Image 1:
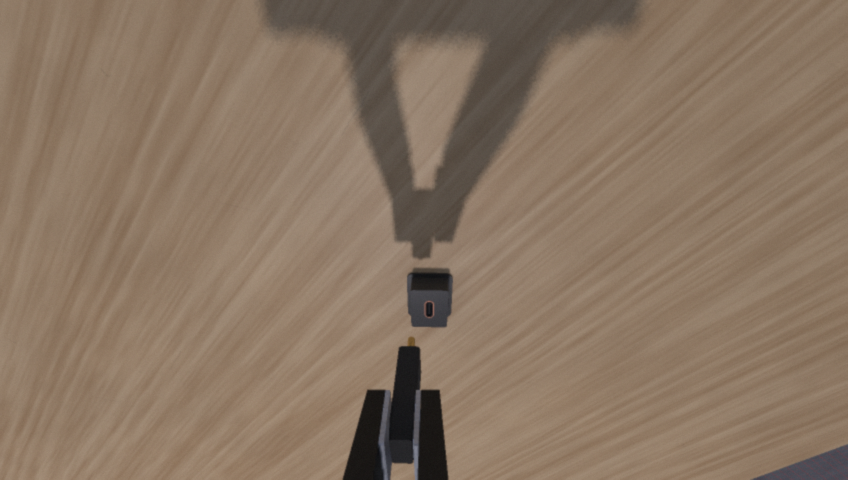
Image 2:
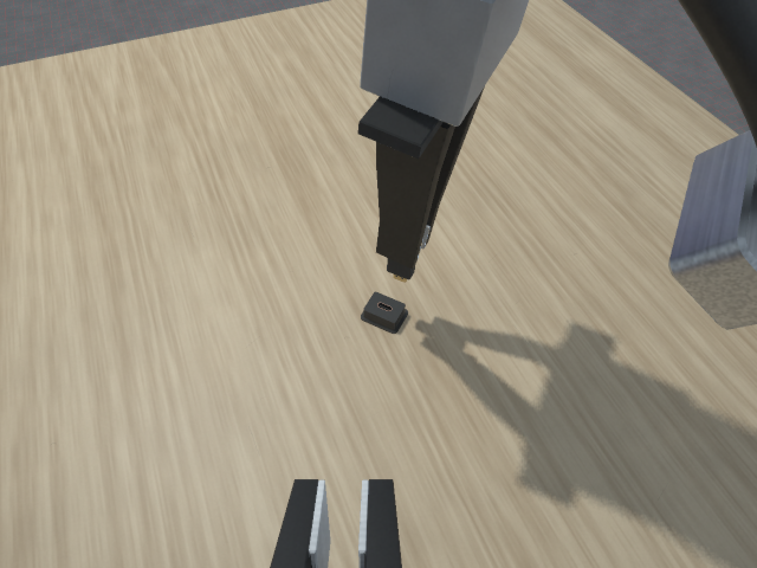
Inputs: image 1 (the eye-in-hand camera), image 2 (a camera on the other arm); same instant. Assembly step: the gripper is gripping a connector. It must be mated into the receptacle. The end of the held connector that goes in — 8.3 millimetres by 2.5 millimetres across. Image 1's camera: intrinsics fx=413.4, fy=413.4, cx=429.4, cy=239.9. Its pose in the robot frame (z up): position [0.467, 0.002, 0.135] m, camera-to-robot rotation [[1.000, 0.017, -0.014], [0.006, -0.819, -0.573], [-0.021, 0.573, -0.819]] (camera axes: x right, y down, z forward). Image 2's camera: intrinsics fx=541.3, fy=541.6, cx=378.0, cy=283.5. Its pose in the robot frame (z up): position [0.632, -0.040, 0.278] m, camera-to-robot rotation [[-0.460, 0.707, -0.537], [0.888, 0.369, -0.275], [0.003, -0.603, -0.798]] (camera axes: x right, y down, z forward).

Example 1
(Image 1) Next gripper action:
Shift the connector 6 mm to the right and 6 mm away from the viewer. Then slide it straight in.

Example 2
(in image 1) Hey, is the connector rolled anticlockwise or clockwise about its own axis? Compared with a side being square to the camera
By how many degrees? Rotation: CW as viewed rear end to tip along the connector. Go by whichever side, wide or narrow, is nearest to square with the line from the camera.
Anticlockwise, 6 degrees
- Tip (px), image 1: [411, 343]
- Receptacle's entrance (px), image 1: [429, 309]
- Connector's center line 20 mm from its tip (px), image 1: [407, 391]
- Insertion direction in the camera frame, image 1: [0.02, -0.57, 0.82]
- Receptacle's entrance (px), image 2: [384, 306]
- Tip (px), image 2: [399, 279]
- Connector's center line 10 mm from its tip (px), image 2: [400, 268]
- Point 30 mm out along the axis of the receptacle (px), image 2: [385, 276]
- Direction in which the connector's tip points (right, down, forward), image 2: [-0.02, 0.61, 0.79]
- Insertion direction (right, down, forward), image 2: [0.00, 0.60, 0.80]
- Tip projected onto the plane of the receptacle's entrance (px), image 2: [398, 303]
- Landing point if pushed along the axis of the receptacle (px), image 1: [415, 297]
